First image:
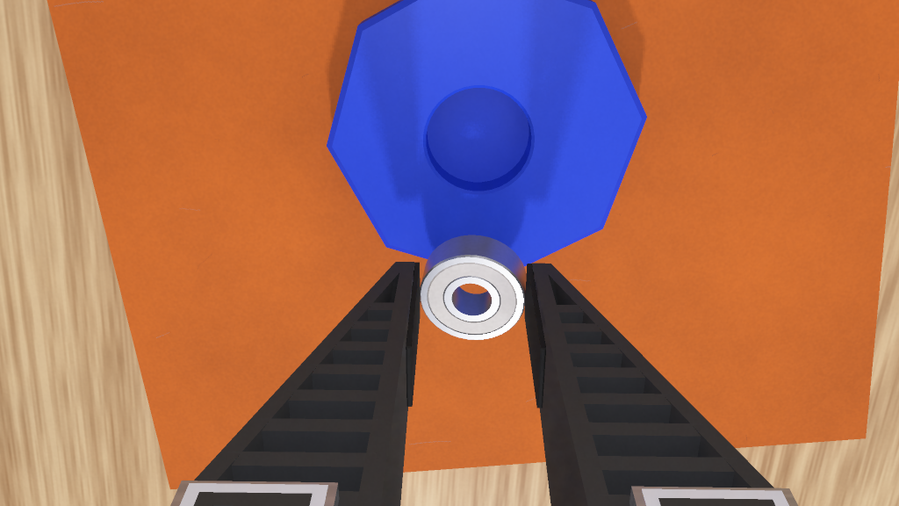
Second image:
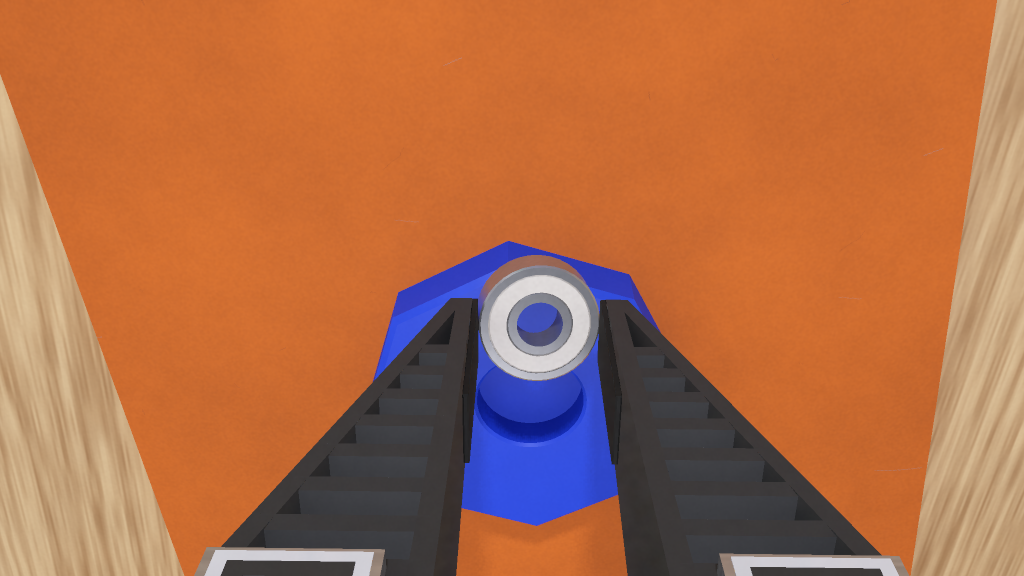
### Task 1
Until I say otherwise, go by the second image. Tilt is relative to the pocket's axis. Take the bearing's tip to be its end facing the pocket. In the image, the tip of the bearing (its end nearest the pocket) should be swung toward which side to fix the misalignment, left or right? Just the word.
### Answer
right

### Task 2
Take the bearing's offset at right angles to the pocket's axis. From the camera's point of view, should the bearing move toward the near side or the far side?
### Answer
Toward the far side.

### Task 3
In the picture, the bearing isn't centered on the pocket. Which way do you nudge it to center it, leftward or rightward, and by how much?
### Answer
Leftward, 1.1 mm

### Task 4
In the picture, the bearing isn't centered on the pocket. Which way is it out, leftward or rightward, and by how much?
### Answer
Rightward, 1.1 mm

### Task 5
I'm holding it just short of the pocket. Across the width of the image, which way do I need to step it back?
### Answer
To the left.

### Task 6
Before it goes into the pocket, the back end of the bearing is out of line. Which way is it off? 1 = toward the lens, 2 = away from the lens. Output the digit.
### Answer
1

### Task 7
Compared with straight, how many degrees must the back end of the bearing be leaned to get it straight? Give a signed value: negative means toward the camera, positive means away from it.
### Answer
+13°

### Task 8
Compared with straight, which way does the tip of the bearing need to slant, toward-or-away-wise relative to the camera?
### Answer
Toward the camera
